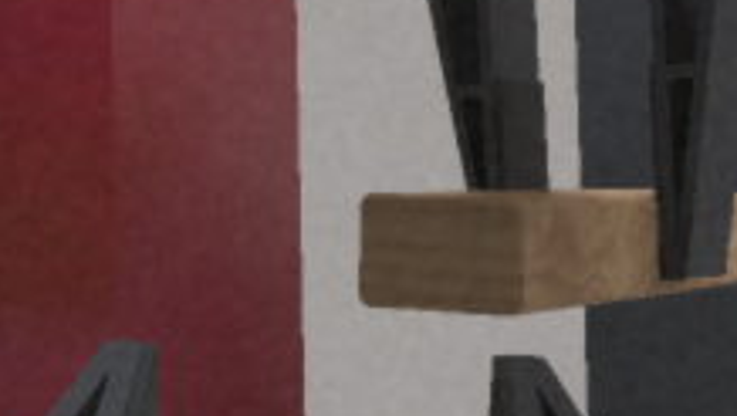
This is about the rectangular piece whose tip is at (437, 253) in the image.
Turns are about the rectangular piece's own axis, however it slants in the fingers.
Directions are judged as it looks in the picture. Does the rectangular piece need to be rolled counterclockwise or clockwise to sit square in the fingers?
Counterclockwise
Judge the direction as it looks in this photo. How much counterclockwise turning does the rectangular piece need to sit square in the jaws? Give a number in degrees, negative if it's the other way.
5
